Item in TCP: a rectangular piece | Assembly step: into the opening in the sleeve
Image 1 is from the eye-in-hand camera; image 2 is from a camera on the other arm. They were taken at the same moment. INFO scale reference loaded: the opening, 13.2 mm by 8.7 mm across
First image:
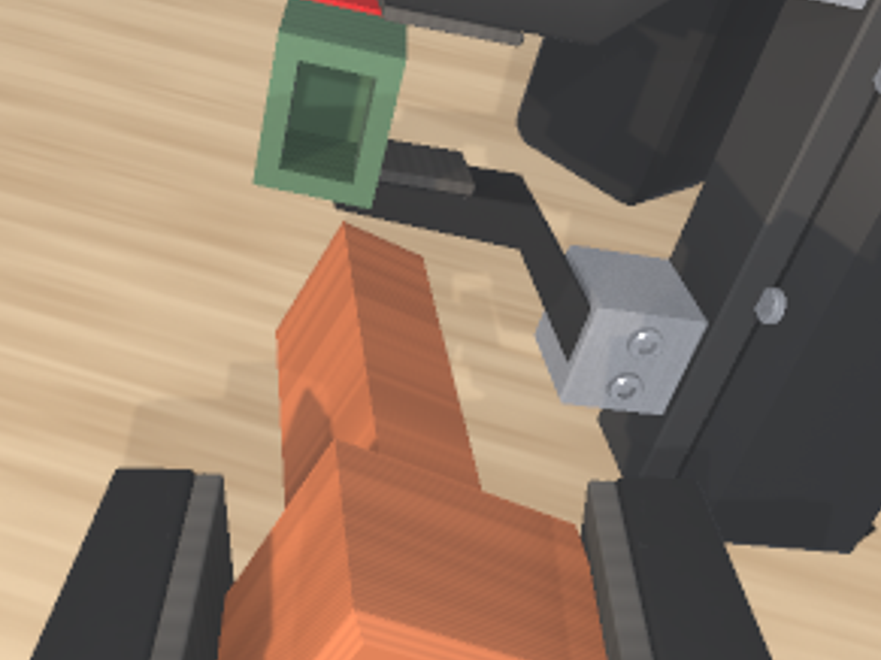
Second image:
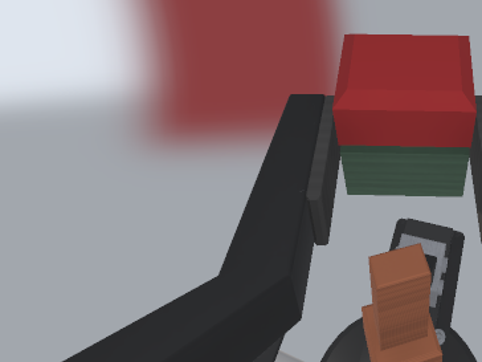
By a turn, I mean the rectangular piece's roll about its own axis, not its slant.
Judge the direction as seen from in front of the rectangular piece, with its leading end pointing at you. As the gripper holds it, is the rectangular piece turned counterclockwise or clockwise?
Counterclockwise
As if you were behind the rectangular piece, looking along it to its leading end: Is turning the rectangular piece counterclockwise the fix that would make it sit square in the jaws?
Yes
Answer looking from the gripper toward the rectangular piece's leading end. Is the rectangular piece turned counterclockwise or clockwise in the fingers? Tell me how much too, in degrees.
Clockwise, 30°
